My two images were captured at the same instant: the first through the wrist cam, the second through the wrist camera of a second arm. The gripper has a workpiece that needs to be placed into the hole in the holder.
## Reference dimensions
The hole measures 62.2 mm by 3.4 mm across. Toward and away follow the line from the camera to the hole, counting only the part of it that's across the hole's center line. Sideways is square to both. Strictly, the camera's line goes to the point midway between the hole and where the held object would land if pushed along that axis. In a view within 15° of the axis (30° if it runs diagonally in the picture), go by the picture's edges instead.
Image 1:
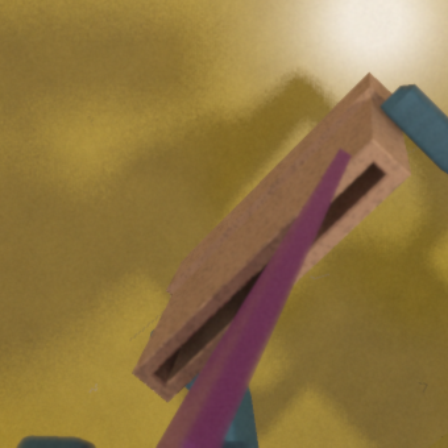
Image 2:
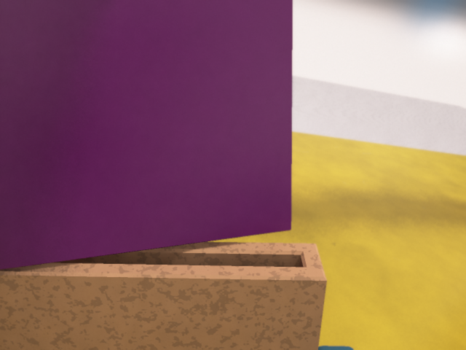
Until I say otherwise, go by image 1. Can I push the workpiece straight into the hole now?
No. Swing the workpiece's tail end 7 degrees right, pivoting on its leading end. Turn it 13 degrees clockwise, as seen from its tail end. Then push it straight in.
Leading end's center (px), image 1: [262, 284]
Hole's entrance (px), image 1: [262, 280]
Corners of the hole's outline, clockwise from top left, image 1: [152, 374], [372, 162], [386, 175], [165, 385]
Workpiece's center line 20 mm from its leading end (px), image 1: [232, 339]
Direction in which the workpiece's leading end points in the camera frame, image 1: [0.19, -0.23, 0.95]
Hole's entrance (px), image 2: [110, 255]
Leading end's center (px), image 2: [107, 252]
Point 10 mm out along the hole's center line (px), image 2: [101, 201]
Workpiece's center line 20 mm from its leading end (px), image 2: [88, 129]
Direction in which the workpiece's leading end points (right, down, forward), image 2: [0.04, 0.95, 0.32]
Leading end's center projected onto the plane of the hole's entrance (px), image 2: [108, 256]
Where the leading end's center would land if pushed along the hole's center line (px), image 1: [263, 282]

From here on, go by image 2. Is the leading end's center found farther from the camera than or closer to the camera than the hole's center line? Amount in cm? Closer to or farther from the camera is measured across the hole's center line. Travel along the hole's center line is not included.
0.02 cm closer
